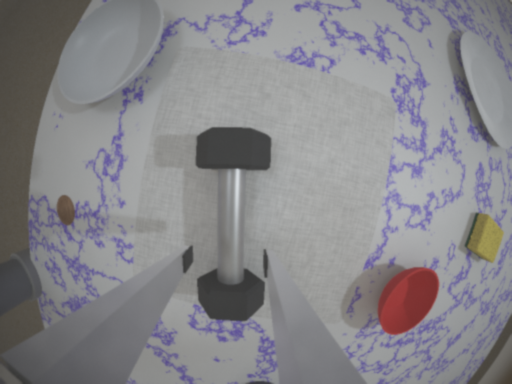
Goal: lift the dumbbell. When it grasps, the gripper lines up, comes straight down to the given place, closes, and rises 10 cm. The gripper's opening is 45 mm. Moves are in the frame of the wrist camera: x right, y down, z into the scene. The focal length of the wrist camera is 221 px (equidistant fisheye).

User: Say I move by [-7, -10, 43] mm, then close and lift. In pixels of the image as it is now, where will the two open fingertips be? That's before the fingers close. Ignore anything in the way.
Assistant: [199, 227] and [253, 229]

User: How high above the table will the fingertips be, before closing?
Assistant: 39 mm

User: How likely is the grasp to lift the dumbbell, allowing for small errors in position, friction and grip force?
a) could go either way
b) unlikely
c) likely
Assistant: b
